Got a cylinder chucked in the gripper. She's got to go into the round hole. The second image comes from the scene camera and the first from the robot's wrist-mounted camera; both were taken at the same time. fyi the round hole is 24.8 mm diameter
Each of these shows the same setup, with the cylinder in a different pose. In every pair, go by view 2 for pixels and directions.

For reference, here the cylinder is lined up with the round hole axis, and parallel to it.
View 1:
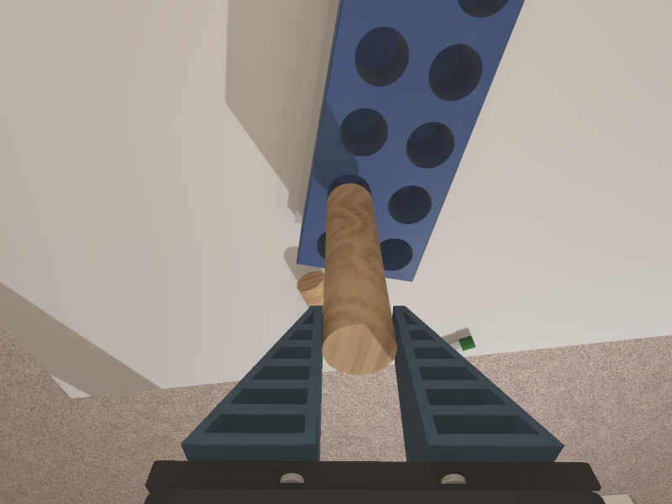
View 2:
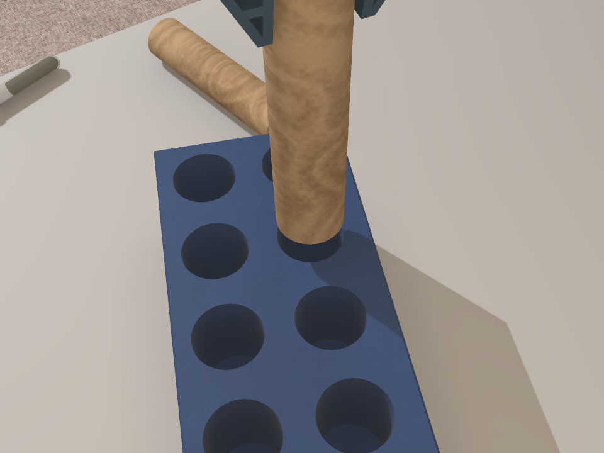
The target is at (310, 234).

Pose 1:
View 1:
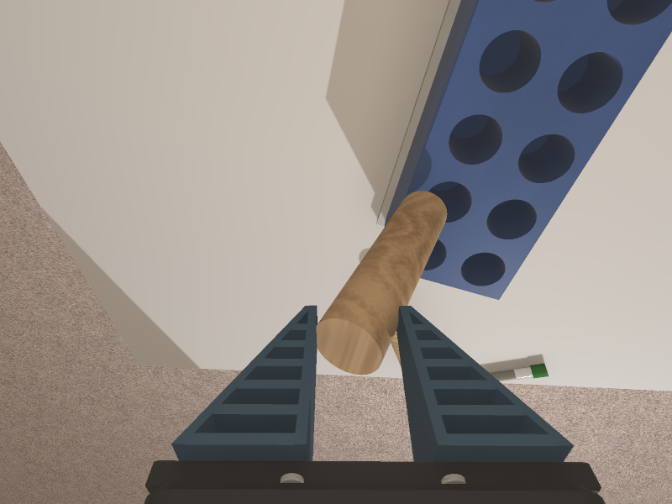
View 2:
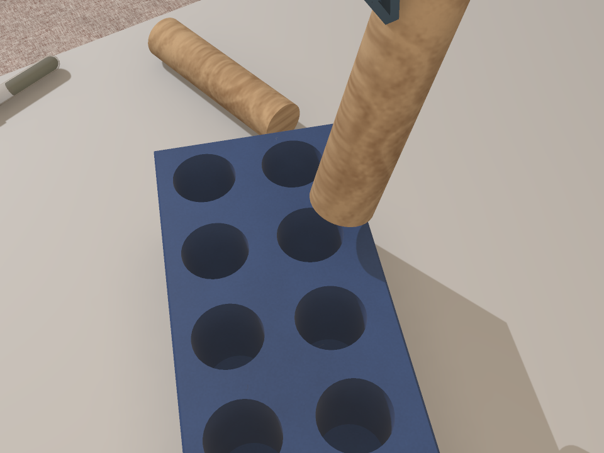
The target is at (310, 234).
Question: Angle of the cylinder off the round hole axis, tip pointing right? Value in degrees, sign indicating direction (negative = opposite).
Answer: -13.9
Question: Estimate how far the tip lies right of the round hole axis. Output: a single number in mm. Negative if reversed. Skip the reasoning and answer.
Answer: 11.5
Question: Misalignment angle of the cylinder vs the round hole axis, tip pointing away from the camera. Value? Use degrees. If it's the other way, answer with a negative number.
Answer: -6.3
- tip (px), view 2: (342, 201)

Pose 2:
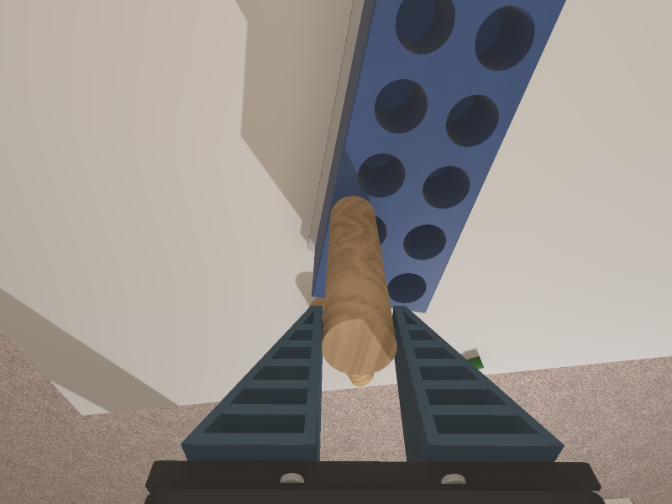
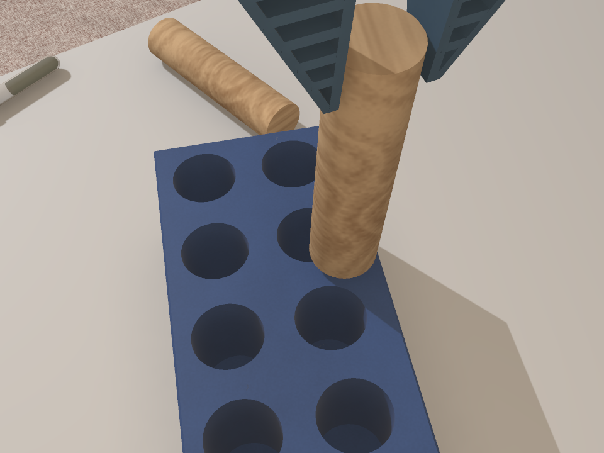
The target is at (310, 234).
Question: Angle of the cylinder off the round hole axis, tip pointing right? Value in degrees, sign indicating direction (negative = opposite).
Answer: -3.0
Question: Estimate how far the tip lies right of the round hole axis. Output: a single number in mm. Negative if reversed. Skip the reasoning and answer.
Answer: 12.0
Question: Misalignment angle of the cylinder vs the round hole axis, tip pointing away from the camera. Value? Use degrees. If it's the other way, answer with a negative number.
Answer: 4.0
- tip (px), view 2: (342, 248)

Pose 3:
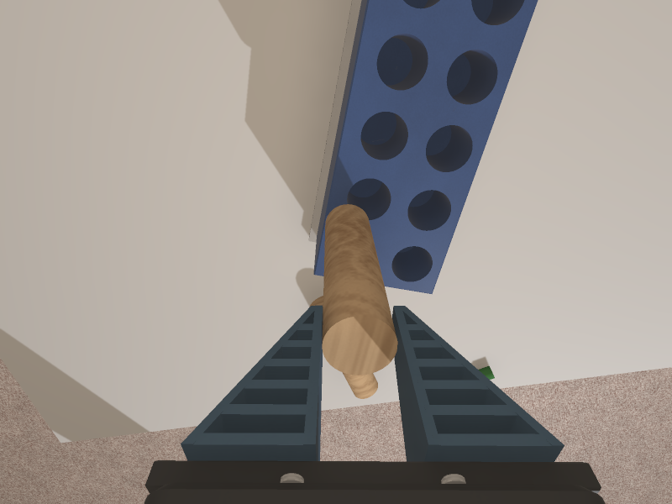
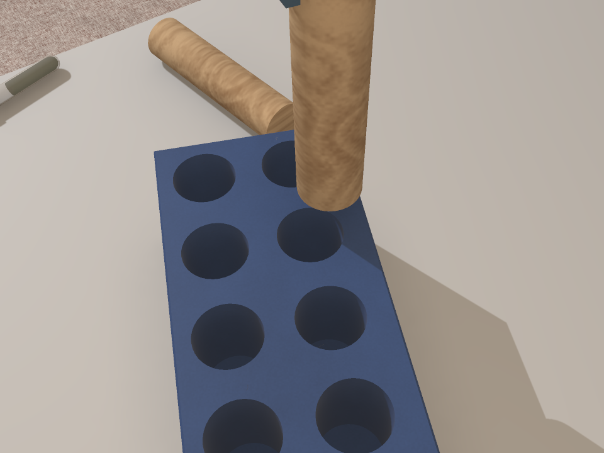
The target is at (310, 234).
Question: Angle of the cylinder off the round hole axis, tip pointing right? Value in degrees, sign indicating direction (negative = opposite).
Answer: 0.3
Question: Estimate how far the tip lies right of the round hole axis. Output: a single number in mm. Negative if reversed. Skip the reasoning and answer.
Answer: 7.1
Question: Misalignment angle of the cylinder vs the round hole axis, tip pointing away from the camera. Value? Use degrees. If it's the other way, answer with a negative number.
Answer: -0.1
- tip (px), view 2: (329, 185)

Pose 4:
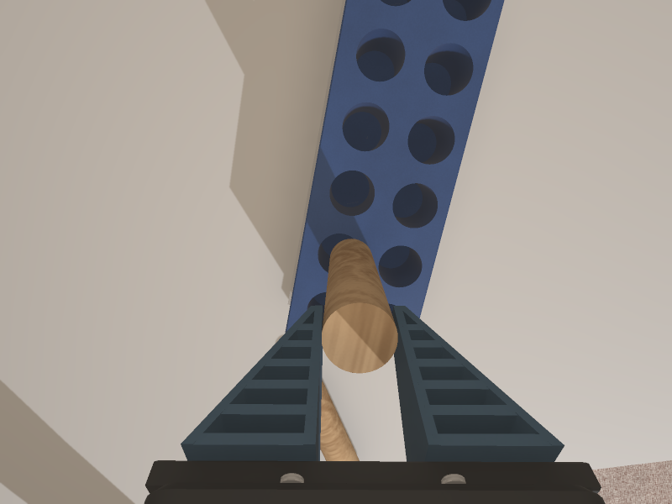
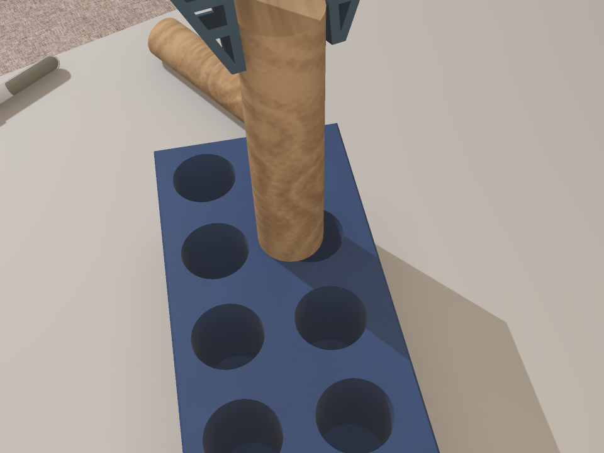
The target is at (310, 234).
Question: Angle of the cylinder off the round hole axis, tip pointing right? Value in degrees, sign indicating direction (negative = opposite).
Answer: 0.0
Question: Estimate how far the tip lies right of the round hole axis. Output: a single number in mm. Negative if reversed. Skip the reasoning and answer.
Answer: -7.2
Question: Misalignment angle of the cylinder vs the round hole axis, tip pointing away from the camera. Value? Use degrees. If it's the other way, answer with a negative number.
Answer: 0.0
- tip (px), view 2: (290, 234)

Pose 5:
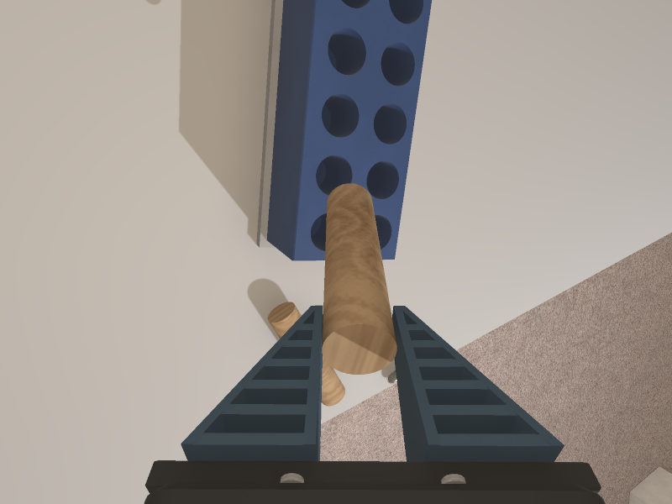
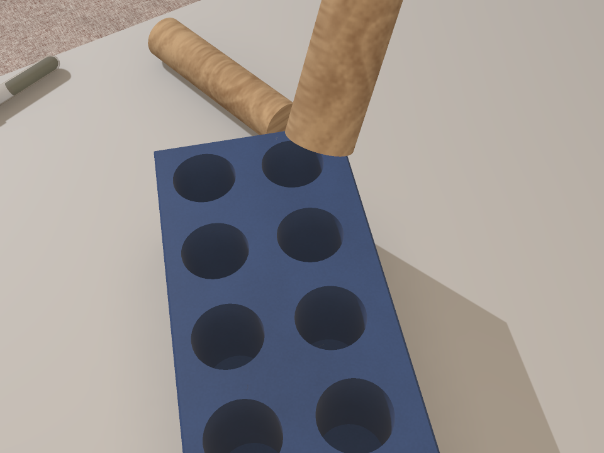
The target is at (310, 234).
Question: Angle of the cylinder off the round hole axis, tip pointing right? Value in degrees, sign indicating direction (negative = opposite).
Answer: -16.1
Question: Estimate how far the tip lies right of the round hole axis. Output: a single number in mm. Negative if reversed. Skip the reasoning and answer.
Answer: 3.5
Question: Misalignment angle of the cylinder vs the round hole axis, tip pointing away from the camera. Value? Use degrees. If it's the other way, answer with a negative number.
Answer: -27.3
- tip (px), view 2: (319, 140)
